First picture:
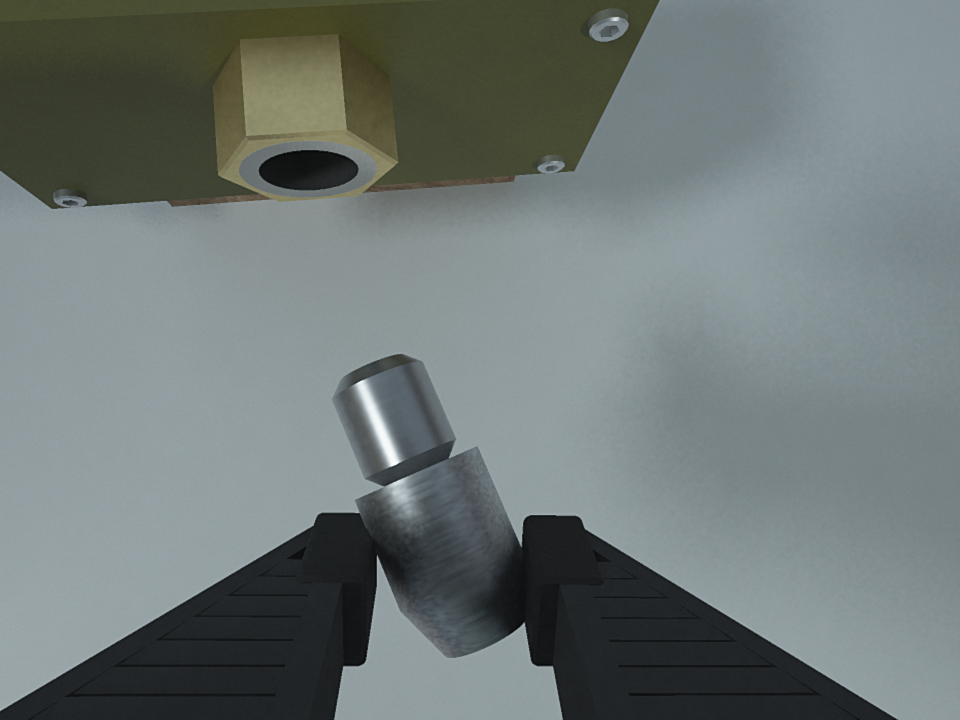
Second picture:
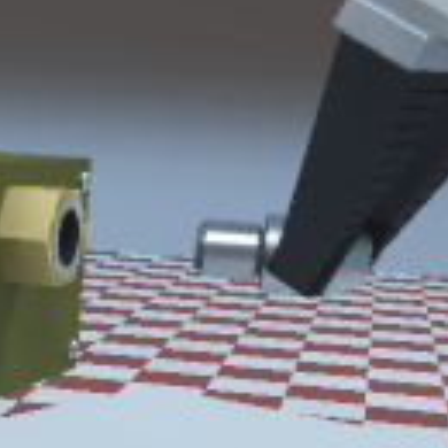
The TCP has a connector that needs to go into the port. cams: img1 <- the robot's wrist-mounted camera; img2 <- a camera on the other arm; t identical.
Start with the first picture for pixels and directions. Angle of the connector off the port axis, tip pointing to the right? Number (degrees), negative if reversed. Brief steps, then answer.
Tip at (372, 367)
30 mm back along its center line: (469, 596)
If it were straight, that would be at (394, 618)
The difference has a component of 76.0 px to the right
At about 8.45 px/mm, that's 76.0 / 8.45 = 9.0 mm
Its back end leans asin(9.0 / 30) = 17° that way, so its tip points to the left
Answer: -17

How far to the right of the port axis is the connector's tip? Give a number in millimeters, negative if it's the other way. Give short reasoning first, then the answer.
Tip at (372, 367), port at (309, 171)
Gap along the axis ≈ 26.1 mm
Pushed straight in, it lands at (354, 168)
Its miss has a component of 45.3 px to the right
Scale that way ≈ 7.9 px/mm
Offset = 45.3 / 7.9 = 5.7 mm
Answer: 5.7

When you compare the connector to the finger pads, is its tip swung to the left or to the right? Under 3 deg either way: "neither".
left
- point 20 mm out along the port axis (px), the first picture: (321, 323)
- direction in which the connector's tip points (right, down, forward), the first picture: [-0.40, -0.91, 0.11]
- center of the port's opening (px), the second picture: (68, 237)
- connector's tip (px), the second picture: (195, 247)
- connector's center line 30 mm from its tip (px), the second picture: (342, 258)
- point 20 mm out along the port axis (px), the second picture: (158, 245)
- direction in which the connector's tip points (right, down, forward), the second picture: [-0.99, -0.09, 0.14]
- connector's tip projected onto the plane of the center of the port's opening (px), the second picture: (78, 237)

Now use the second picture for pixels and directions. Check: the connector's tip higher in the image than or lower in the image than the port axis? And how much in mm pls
higher, 0.3 mm
